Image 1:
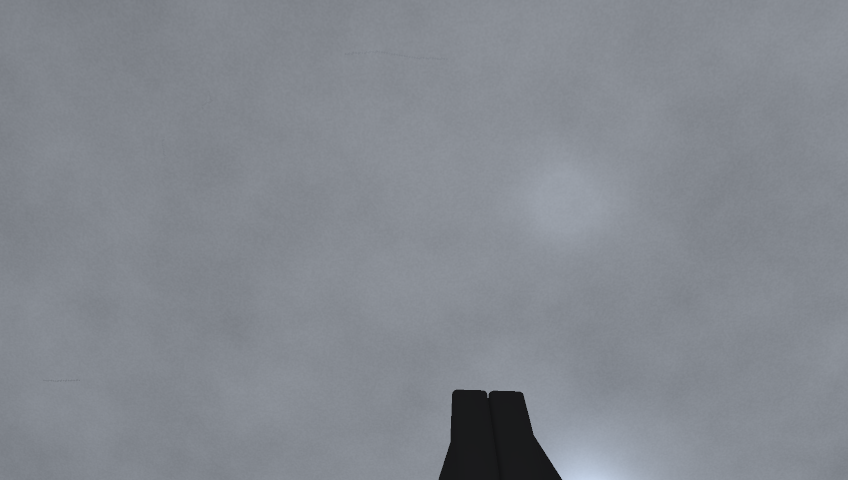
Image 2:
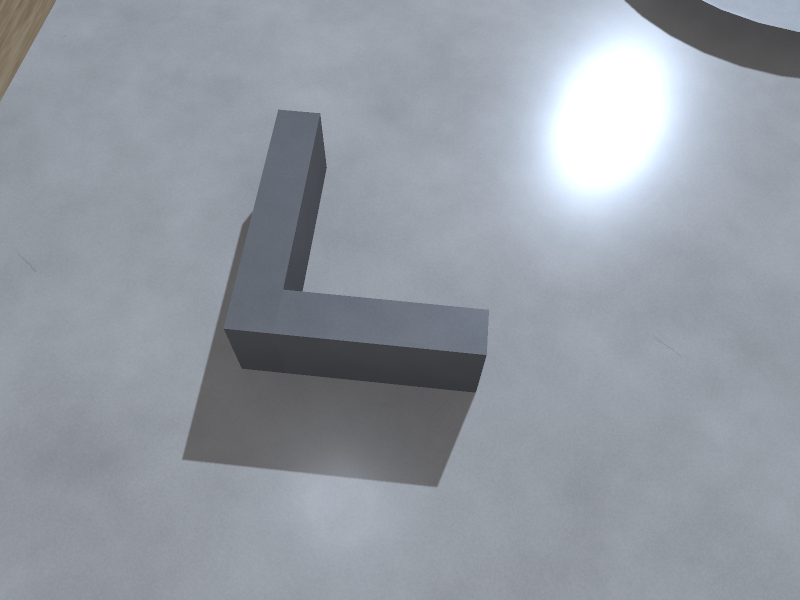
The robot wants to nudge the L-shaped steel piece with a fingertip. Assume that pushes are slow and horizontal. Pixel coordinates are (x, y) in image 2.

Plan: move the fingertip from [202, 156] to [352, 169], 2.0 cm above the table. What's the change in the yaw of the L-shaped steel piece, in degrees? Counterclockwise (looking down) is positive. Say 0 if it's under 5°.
-30
